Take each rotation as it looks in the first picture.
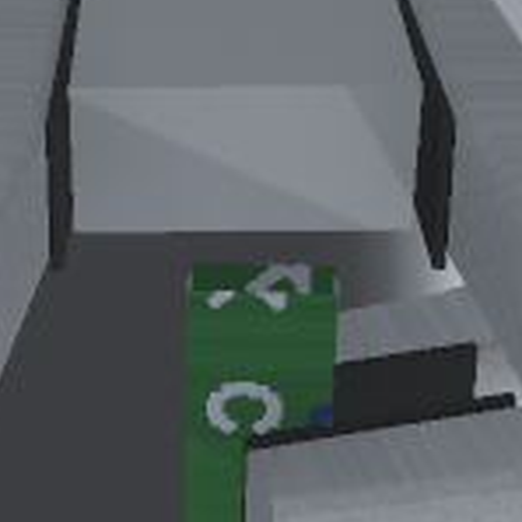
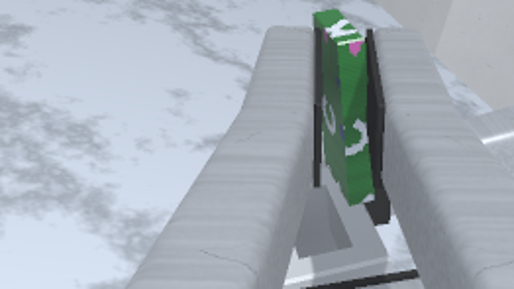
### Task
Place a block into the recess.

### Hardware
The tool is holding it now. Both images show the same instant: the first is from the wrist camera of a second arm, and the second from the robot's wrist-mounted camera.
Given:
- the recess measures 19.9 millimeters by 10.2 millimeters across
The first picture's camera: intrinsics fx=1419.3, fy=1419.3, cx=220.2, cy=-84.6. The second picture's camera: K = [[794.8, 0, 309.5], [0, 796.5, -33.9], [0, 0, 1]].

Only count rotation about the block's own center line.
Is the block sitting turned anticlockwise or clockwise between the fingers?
Clockwise
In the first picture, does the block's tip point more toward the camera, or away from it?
Toward
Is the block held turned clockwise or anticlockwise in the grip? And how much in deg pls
Clockwise, 17°
